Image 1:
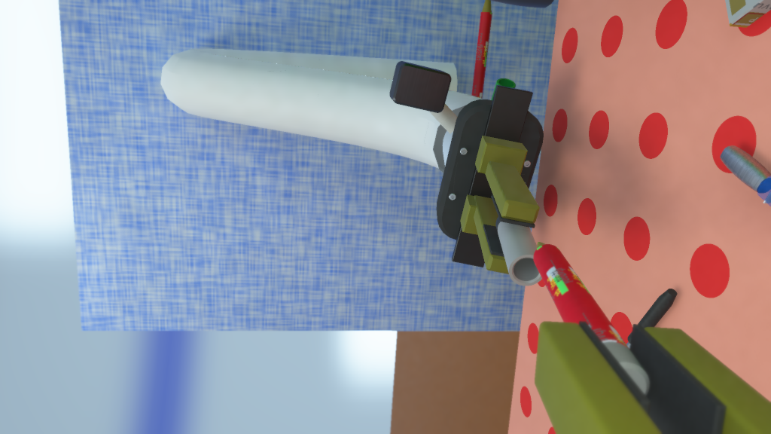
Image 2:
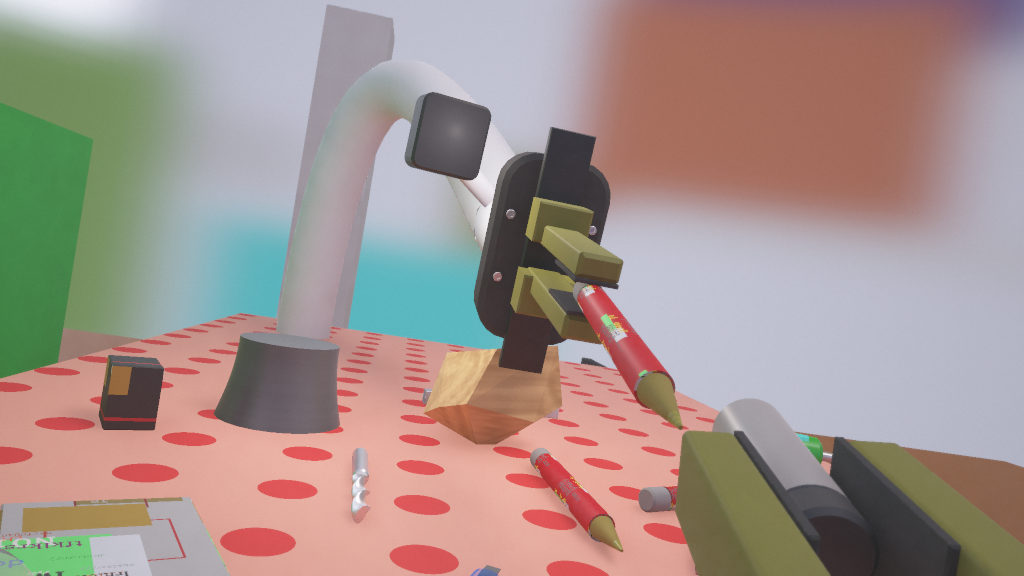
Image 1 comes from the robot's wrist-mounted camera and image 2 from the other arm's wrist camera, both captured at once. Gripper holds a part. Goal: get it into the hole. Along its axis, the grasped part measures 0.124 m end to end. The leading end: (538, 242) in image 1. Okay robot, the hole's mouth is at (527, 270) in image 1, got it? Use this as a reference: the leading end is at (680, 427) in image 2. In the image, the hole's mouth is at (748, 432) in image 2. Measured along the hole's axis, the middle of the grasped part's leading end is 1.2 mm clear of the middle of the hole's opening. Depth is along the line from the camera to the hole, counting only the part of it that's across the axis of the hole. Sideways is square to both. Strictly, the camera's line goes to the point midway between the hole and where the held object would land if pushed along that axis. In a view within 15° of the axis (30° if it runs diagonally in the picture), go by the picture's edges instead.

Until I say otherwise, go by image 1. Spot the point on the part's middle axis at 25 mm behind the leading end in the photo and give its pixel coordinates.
(548, 259)
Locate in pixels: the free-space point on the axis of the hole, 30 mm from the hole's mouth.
(539, 306)
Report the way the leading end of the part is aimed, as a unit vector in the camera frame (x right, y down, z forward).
[0.12, -0.22, 0.97]
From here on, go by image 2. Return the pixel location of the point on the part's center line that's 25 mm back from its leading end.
(652, 386)
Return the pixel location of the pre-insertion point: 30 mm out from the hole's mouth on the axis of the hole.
(723, 392)
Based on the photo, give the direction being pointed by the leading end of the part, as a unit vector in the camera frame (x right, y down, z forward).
[0.08, 0.26, -0.96]
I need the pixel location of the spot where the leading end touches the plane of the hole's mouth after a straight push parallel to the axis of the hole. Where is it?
(681, 429)
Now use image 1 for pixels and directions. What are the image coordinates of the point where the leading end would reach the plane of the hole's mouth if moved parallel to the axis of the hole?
(538, 241)
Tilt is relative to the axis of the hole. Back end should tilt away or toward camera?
away
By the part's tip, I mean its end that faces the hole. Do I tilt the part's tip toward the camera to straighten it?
Yes.
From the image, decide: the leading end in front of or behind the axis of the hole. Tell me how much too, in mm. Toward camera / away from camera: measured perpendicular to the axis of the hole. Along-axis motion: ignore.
12.6 mm in front
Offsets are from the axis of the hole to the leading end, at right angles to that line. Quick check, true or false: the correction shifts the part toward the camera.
False
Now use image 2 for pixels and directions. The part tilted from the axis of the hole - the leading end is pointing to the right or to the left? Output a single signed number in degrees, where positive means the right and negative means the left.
+7
